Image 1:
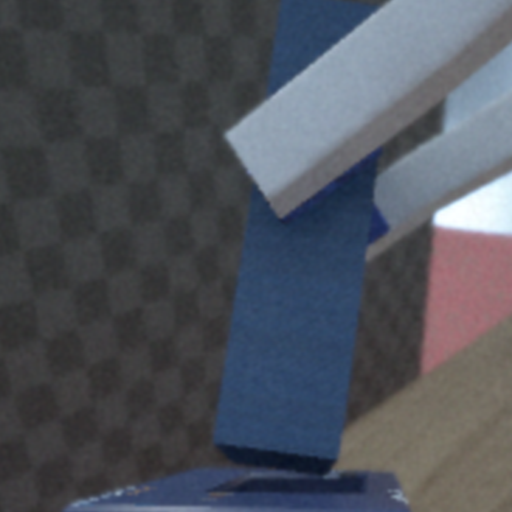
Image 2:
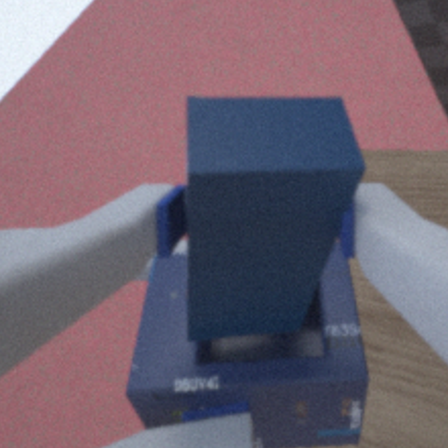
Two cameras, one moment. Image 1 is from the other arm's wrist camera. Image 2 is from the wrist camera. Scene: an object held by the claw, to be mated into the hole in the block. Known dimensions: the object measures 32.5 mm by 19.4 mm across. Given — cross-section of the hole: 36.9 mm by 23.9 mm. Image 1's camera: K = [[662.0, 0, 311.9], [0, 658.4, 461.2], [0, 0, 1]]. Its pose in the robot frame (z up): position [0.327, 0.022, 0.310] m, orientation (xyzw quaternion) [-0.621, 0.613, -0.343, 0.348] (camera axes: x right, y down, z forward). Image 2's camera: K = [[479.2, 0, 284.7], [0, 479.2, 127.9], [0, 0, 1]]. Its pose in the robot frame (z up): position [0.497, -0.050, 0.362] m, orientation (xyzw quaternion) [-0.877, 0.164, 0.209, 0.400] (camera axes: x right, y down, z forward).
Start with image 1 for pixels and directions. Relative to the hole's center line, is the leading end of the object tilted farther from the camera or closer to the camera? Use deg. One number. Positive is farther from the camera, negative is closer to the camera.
-10

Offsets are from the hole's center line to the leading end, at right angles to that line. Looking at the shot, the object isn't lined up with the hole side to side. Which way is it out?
Left

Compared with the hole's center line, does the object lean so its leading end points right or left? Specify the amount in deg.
8° left

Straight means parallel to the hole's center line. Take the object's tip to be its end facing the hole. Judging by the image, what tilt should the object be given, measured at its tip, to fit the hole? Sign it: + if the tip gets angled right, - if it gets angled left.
8°

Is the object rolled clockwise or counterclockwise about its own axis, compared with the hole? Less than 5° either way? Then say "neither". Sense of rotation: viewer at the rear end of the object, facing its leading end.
counterclockwise

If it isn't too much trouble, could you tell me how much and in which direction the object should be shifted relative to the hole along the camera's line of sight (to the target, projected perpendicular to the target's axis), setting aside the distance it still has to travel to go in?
5.7 mm away from the camera

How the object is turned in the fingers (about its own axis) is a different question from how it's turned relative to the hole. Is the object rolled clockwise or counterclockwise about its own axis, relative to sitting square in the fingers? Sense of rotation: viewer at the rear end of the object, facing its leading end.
counterclockwise
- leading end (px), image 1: x=277, y=461
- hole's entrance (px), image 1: x=297, y=481
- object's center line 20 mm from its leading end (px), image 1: x=293, y=353
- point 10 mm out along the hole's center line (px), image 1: x=298, y=428
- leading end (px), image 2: x=241, y=303
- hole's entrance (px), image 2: x=262, y=318
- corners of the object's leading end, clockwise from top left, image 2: x=186, y=277, x=288, y=270, x=298, y=330, x=187, y=341
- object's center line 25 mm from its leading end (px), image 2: x=248, y=262
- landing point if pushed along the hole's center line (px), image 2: x=242, y=310
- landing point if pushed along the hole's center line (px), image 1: x=277, y=484

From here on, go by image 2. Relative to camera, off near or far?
Far
